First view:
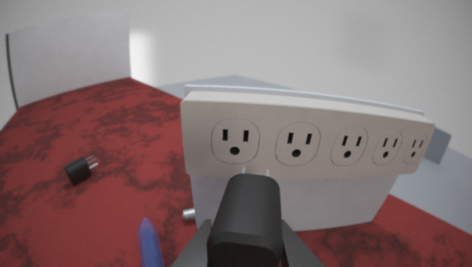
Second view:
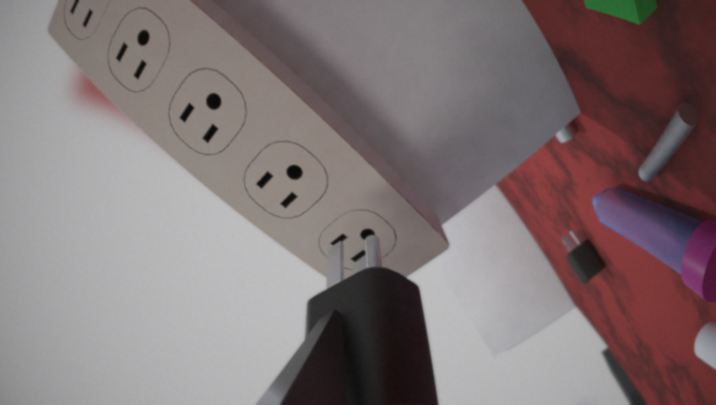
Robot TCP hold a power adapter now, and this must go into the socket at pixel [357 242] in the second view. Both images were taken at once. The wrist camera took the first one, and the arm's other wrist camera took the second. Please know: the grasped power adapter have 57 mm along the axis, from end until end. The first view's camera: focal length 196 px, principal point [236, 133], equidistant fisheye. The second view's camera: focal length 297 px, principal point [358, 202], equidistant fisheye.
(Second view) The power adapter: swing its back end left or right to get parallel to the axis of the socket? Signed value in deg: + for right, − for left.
0
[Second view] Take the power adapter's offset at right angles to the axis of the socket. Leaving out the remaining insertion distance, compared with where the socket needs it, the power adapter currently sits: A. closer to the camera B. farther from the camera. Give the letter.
A
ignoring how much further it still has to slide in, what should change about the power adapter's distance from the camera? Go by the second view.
make it farther
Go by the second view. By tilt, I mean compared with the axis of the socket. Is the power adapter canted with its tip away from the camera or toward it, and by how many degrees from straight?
Tip toward the camera, 11°
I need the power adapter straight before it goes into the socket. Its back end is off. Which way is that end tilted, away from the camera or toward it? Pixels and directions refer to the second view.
Away from the camera.
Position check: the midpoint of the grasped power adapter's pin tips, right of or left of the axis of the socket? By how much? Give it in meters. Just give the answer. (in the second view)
Right, 0.001 m
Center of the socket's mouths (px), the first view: [235, 142]
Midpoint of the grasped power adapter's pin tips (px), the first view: [254, 180]
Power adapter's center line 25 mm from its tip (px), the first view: [250, 209]
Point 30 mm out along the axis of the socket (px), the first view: [234, 172]
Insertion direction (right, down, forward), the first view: [0.01, -0.45, 0.90]
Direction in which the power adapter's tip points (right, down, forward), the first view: [0.15, -0.32, 0.94]
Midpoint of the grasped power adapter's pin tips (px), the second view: [359, 246]
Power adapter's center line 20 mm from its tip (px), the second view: [362, 298]
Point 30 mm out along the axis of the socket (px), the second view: [359, 294]
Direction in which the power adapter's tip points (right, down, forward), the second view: [-0.04, -0.67, 0.74]
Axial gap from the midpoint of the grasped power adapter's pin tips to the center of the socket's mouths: 0.023 m
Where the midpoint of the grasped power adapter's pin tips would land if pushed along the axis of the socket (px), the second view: [357, 211]
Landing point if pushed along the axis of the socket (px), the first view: [252, 158]
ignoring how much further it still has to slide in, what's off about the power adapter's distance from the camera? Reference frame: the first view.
it's too far
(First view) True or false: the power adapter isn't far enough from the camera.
False
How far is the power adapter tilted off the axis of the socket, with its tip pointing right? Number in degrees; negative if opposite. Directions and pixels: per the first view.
+8
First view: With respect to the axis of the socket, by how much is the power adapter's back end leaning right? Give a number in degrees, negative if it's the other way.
-8
